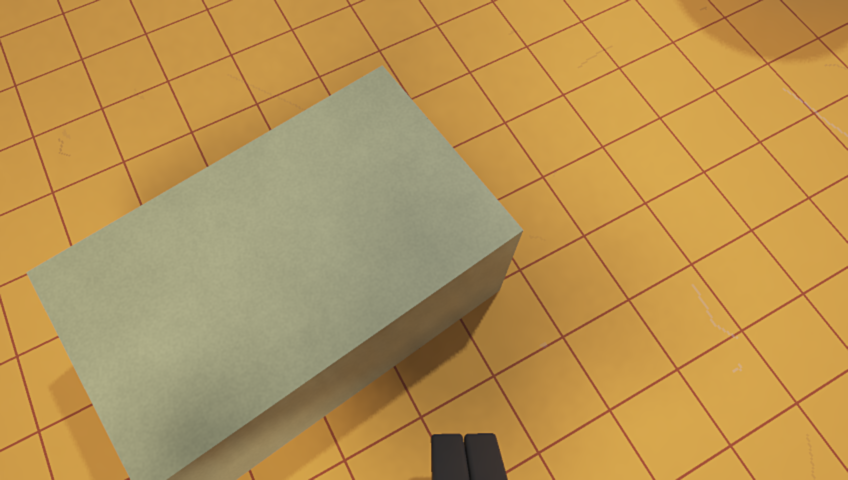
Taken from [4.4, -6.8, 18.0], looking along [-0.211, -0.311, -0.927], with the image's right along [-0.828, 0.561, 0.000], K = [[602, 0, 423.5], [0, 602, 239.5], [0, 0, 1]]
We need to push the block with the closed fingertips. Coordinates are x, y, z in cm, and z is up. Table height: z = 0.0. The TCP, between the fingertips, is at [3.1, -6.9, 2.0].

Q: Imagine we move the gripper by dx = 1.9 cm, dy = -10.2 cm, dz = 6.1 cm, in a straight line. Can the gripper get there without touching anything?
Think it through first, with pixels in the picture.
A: Path of the gripper's tip: [463, 448] to [113, 50]
Height above the table: 2.0 cm to 8.1 cm
After 2.8 cm, a finger hits the block at [360, 354].
Answer: No

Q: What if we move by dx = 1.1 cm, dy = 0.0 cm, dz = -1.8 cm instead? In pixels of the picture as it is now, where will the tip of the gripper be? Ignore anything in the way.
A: [425, 476]
